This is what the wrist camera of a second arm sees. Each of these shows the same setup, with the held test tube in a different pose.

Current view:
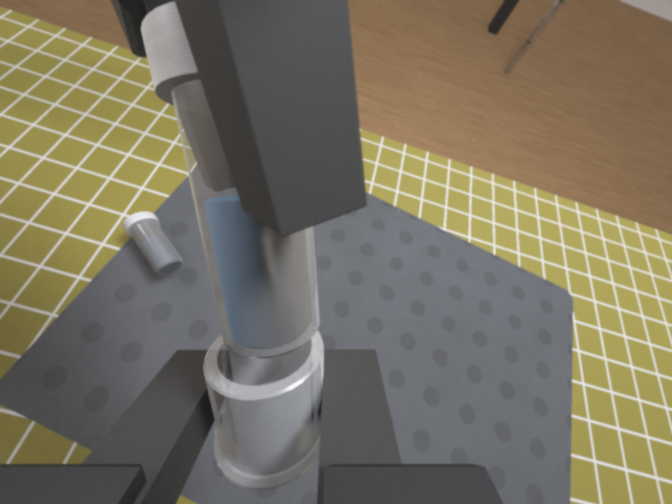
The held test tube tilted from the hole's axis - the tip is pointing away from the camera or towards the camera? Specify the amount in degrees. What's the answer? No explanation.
Towards, 5 deg
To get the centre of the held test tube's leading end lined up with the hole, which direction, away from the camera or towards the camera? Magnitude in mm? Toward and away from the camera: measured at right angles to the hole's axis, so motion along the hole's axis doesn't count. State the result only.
Away, 3 mm
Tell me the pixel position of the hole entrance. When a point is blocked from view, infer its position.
[266, 346]
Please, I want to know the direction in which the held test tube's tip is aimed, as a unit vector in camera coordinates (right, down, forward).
[0.05, 0.96, 0.29]

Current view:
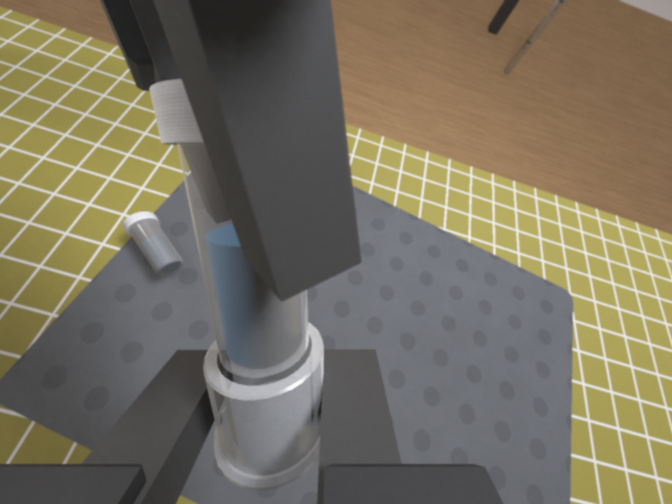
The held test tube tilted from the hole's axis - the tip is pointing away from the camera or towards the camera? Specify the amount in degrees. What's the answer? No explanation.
0 deg
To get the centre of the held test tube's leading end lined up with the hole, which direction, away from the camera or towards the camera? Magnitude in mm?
0 mm
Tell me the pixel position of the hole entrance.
[266, 346]
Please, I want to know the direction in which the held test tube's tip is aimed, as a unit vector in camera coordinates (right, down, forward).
[0.00, 0.93, 0.36]

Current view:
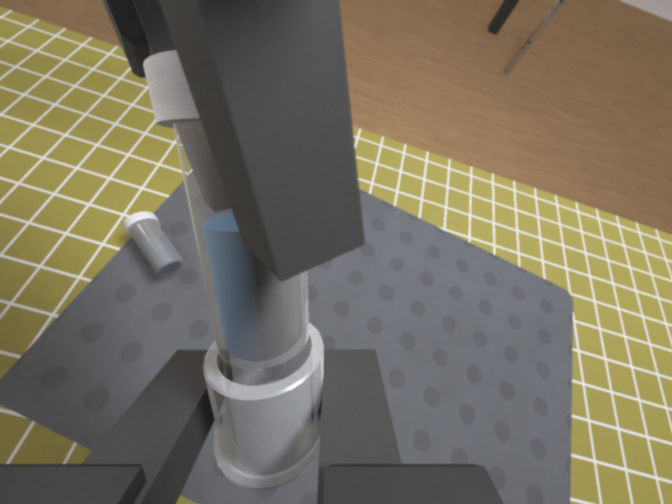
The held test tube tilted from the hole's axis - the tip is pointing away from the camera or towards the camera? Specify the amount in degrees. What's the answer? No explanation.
0 deg
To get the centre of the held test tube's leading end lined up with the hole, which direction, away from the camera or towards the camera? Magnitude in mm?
Away, 1 mm
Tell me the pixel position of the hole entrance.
[266, 346]
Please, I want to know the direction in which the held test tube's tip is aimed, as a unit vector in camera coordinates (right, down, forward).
[0.00, 0.93, 0.36]

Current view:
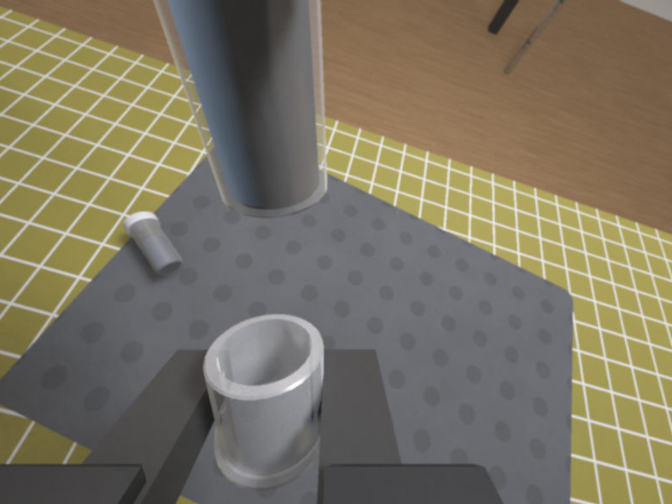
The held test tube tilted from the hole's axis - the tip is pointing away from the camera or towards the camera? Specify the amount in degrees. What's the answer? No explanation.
Away, 19 deg
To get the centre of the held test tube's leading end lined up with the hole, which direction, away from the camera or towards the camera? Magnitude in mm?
Towards, 2 mm
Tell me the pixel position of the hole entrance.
[266, 346]
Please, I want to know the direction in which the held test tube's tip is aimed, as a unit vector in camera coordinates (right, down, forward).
[0.02, 0.75, 0.66]

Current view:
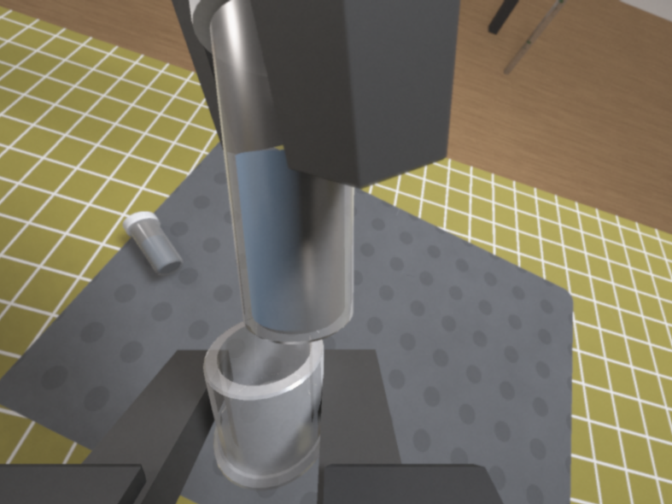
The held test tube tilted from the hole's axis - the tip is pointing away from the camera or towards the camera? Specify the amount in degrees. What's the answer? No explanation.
Towards, 7 deg
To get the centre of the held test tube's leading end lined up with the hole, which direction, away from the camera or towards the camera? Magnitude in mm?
Away, 9 mm
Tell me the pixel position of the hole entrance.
[266, 346]
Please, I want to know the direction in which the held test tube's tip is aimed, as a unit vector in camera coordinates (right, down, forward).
[0.02, 0.97, 0.25]

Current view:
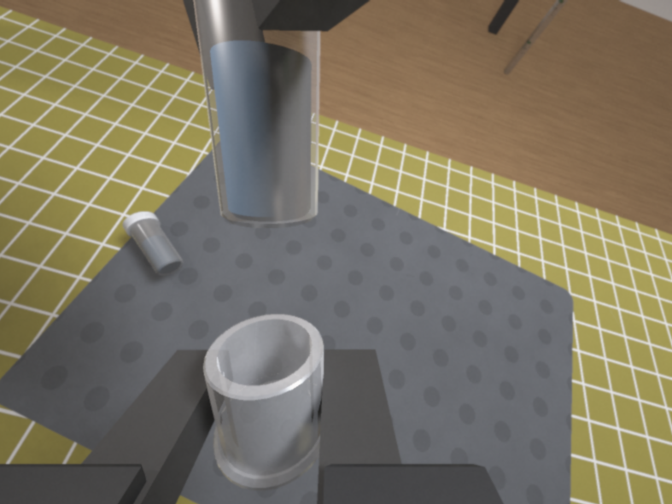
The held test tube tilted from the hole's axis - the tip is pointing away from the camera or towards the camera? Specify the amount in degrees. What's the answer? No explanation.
Away, 1 deg
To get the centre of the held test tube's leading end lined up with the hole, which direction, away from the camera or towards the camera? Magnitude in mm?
Towards, 5 mm
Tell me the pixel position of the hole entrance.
[266, 346]
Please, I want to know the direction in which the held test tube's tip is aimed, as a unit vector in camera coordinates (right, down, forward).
[-0.04, 0.93, 0.37]
